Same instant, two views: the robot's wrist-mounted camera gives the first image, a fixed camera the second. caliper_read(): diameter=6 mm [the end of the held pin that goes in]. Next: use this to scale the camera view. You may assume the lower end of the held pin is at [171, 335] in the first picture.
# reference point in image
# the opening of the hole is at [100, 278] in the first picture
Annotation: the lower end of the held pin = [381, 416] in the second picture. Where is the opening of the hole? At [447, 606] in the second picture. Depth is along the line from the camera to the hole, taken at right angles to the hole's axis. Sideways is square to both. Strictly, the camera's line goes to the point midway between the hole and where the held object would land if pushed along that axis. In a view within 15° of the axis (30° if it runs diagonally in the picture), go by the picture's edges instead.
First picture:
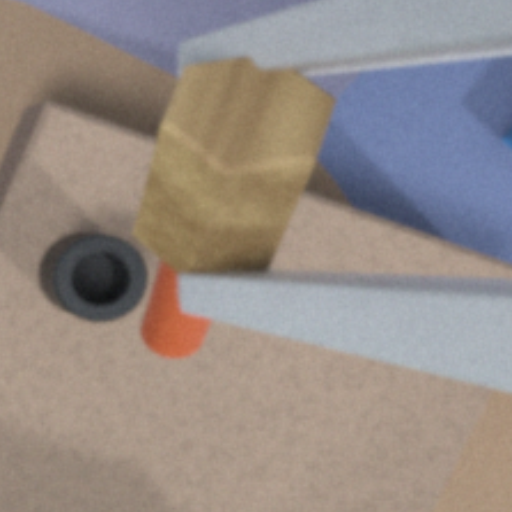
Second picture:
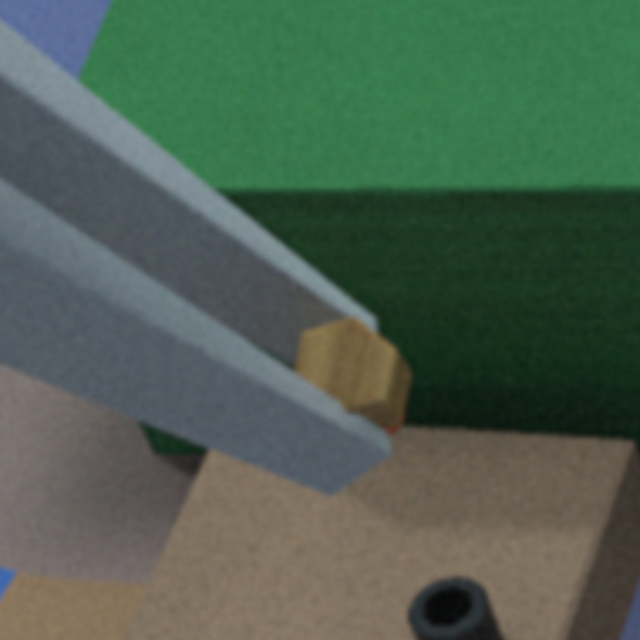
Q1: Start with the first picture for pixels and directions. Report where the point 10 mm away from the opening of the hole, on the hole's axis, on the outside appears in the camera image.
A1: [118, 283]
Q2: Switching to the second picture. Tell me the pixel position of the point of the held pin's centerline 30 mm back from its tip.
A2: [352, 379]
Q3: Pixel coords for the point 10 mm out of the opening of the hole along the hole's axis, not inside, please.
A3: [429, 562]
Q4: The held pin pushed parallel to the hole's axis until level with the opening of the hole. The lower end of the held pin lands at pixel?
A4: [450, 586]
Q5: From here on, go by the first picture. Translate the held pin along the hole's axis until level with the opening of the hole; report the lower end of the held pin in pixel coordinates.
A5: [94, 306]
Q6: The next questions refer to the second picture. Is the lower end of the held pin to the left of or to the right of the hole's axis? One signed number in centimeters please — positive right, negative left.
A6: 0.14
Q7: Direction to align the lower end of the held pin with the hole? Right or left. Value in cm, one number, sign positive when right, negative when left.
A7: -0.14
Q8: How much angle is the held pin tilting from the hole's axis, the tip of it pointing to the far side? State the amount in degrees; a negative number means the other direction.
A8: 34
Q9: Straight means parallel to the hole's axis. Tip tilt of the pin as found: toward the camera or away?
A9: As found, the tip is tilted 34° away from the camera.
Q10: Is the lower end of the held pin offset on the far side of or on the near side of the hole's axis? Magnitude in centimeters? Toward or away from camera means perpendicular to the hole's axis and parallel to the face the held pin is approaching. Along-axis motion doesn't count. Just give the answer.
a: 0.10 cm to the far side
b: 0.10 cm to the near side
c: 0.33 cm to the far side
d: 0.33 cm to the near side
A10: c
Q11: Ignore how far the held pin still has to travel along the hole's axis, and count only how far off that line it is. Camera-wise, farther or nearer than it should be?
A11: Farther
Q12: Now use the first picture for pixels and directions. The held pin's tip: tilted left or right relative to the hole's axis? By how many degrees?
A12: right, 4°
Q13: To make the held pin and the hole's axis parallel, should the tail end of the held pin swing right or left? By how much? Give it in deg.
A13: right, 4°
